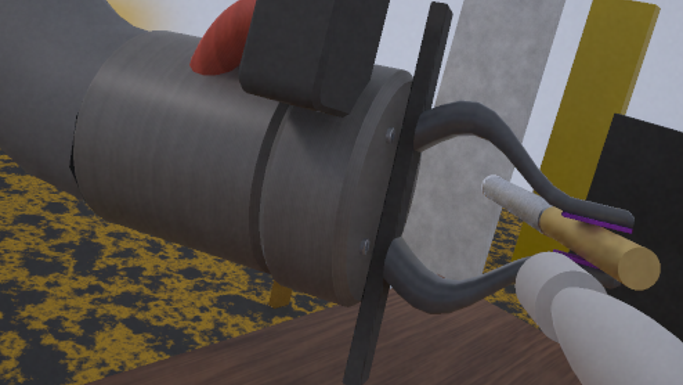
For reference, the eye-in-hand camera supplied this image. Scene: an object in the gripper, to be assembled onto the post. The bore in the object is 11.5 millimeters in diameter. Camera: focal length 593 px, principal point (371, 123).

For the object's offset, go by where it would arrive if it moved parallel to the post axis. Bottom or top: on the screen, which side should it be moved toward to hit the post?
top
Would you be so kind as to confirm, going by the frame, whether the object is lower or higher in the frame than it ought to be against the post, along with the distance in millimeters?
Lower, 1 mm
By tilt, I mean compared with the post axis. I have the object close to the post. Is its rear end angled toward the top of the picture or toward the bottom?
Bottom
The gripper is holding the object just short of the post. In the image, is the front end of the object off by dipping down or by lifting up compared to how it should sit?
up
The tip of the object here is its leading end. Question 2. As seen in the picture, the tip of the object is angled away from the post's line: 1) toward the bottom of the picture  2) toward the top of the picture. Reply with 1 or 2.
2
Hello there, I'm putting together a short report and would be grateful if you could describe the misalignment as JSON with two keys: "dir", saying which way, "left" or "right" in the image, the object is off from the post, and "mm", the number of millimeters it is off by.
{"dir": "left", "mm": 26}
